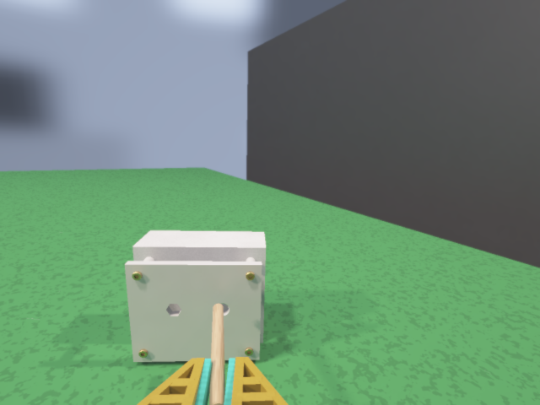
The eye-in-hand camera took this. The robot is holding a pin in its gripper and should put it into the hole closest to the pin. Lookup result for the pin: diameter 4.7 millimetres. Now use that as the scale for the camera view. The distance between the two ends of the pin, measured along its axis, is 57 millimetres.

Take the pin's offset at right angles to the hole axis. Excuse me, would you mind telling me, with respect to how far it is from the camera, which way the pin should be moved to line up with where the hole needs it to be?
Farther from the camera
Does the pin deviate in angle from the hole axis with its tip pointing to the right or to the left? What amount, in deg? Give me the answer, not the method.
6° left
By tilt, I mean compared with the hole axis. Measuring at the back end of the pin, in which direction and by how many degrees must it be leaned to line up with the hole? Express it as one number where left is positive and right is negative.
+6°
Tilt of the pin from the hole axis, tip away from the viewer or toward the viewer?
away
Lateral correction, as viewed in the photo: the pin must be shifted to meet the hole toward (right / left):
Right
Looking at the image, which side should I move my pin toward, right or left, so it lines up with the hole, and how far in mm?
Right, 2 mm
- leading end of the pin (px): [218, 307]
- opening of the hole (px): [222, 309]
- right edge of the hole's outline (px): [228, 310]
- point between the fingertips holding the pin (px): [220, 368]
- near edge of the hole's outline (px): [223, 304]
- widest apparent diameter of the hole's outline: 12 px
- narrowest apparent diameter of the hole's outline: 11 px
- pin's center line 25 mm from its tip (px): [217, 340]
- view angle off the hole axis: 32°
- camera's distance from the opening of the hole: 15.8 cm
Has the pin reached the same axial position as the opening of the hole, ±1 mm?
no
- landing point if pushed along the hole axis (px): [219, 299]
